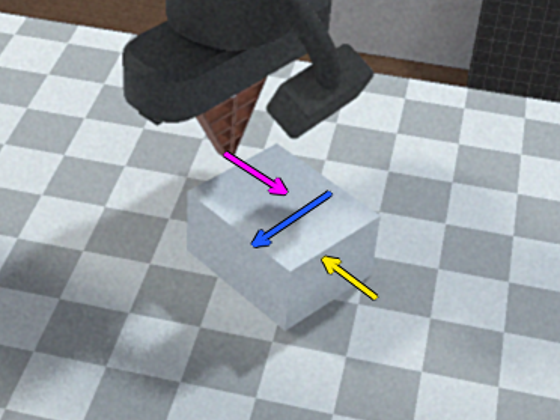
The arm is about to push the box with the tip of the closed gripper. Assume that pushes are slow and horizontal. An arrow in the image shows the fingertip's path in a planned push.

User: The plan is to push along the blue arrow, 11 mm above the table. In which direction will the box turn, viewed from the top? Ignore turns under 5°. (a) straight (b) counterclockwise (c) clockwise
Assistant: b
